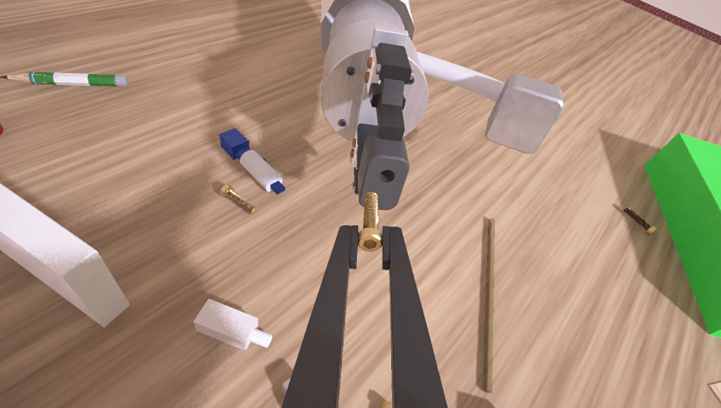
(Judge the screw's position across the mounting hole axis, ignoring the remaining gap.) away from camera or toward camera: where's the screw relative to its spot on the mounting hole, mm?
away from camera, 1.3 mm
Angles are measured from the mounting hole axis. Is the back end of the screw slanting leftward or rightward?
It slants leftward.
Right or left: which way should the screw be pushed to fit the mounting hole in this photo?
It should be pushed to the right.
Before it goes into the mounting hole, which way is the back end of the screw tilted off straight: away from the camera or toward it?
The back end is tilted 6° toward the camera.
